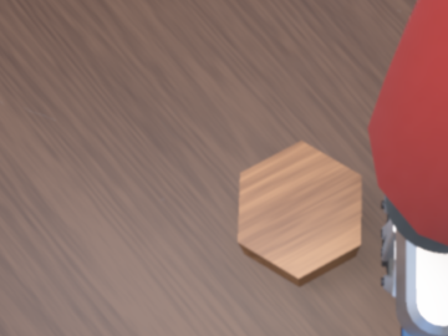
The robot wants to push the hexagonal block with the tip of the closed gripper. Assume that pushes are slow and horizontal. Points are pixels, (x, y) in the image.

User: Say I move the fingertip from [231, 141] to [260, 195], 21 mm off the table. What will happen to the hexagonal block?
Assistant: It slides, and turns counterclockwise by about 20° (seen from above).

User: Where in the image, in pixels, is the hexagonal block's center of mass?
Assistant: [300, 216]

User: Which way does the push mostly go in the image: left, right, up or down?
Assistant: down
